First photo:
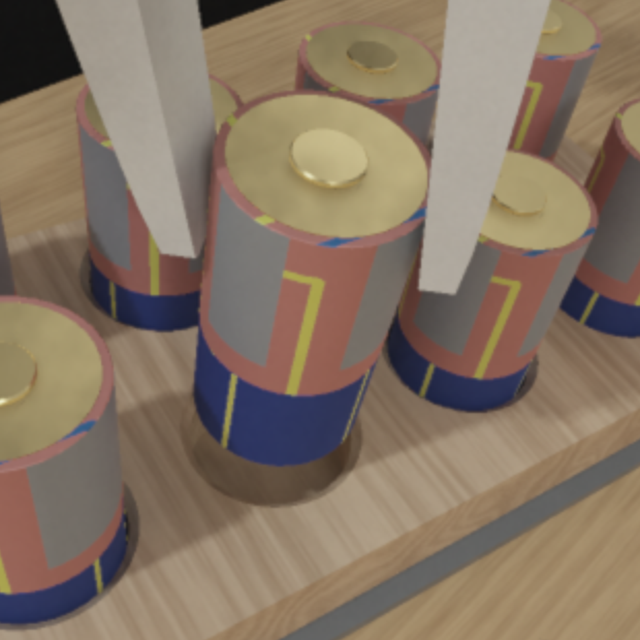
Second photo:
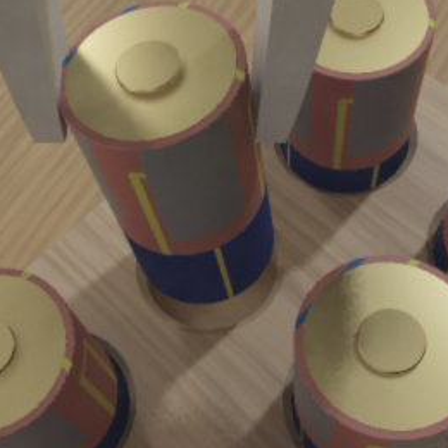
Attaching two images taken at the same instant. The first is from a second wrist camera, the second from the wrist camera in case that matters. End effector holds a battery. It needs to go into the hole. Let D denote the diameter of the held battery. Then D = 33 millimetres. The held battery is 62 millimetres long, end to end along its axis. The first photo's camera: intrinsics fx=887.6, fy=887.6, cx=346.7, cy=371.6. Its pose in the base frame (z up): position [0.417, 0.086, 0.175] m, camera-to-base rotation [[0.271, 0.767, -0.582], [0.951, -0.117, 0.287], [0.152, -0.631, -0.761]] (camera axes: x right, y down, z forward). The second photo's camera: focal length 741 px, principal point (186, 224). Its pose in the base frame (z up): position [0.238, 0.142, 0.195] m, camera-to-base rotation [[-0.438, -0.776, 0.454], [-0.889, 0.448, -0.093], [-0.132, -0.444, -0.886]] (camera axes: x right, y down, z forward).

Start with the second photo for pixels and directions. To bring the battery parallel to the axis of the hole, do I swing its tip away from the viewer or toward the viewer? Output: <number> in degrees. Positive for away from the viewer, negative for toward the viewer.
4.1
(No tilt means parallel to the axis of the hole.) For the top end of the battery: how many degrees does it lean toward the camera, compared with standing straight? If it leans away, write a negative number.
-4.1°
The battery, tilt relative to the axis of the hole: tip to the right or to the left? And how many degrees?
Right, 1.8°
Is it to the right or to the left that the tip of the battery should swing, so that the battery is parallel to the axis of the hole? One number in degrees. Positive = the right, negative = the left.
-1.8
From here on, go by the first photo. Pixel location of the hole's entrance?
(272, 428)
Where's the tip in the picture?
(276, 394)
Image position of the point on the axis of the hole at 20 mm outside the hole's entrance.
(281, 367)
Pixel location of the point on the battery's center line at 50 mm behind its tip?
(316, 215)
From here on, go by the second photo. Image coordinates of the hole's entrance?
(209, 261)
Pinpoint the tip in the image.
(205, 241)
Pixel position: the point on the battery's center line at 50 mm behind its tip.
(162, 110)
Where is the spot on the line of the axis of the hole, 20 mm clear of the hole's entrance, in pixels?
(200, 226)
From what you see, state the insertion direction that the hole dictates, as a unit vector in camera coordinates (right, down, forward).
[0.13, 0.44, 0.89]
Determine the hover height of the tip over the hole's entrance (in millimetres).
11.7 mm
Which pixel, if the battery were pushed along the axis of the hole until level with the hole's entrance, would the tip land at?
(210, 261)
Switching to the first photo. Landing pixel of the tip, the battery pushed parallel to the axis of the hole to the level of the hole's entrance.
(271, 428)
